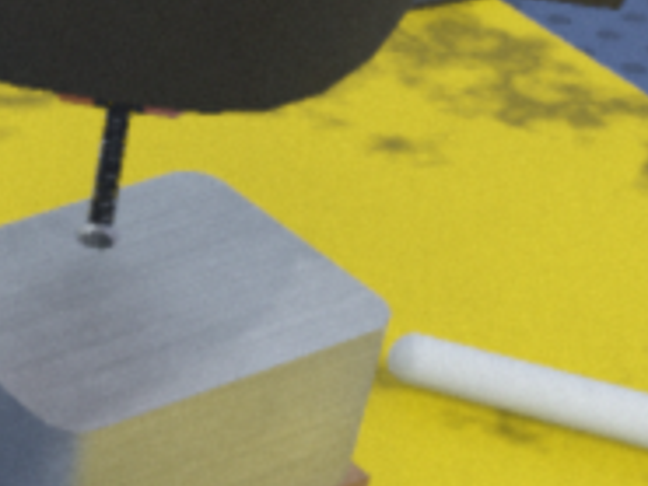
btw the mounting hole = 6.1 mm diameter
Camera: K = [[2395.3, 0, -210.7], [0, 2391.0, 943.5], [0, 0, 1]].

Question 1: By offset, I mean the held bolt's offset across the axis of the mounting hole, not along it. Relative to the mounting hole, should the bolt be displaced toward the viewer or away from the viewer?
Away from the viewer
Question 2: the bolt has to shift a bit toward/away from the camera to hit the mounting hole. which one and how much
away, 3.9 mm
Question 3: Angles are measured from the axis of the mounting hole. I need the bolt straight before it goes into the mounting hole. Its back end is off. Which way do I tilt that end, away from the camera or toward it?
Toward the camera.
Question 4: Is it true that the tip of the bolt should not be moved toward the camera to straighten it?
Yes
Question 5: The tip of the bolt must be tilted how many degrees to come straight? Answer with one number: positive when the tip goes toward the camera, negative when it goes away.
-22°
